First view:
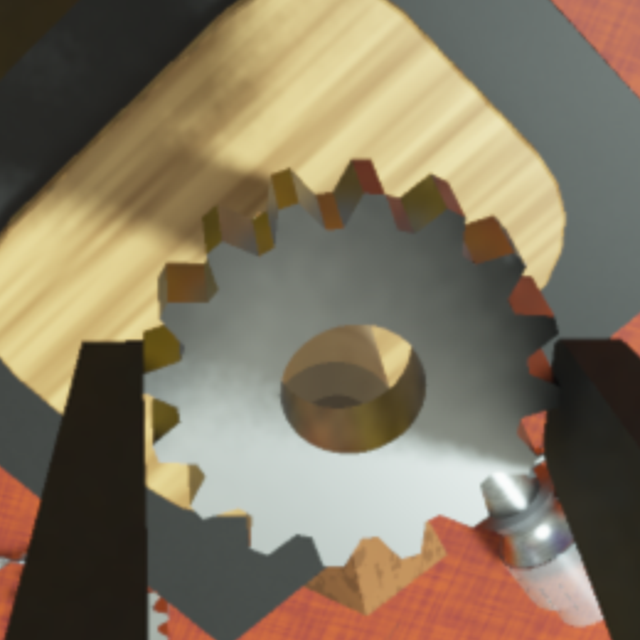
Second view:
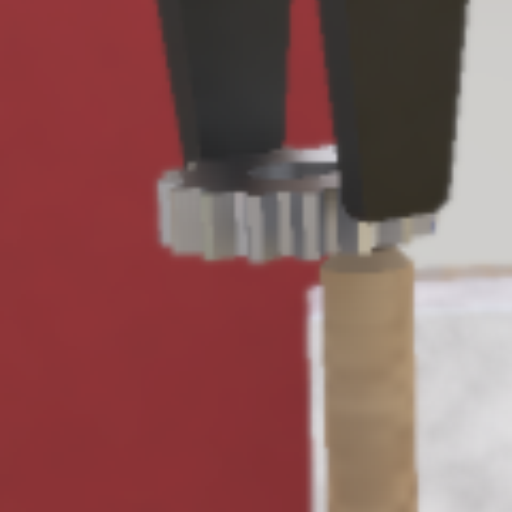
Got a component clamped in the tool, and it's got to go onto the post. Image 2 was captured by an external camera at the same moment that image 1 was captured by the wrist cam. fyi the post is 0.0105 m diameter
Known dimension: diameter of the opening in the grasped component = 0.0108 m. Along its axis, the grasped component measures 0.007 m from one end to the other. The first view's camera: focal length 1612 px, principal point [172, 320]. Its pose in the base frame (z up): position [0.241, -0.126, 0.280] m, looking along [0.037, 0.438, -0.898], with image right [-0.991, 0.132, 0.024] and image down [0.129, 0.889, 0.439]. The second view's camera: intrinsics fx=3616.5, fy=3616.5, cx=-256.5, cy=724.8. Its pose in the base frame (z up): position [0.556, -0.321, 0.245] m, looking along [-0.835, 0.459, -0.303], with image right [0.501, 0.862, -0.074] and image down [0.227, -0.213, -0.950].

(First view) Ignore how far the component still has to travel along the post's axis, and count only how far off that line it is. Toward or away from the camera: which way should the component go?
Away from the camera
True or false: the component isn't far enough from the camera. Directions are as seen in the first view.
True
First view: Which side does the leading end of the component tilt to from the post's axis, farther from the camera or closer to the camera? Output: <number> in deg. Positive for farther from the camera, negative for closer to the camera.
1
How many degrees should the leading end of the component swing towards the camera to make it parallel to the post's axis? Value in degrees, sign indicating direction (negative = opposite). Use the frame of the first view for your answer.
1
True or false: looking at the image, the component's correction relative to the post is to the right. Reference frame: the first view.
False
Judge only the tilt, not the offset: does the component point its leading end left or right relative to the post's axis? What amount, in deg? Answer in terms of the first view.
0°
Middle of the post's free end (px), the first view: [335, 429]
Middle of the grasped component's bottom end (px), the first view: [341, 347]
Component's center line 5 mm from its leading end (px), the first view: [349, 376]
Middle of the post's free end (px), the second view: [366, 246]
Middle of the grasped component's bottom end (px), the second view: [298, 233]
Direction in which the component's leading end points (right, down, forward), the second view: [0.09, 0.95, 0.31]
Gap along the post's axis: 2.7 mm
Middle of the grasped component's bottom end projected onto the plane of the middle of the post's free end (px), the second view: [299, 257]
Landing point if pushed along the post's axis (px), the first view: [337, 331]
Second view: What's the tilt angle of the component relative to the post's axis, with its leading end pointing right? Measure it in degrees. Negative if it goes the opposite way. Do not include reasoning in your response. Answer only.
1
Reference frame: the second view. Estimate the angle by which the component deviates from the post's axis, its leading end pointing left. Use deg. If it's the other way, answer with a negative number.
-1
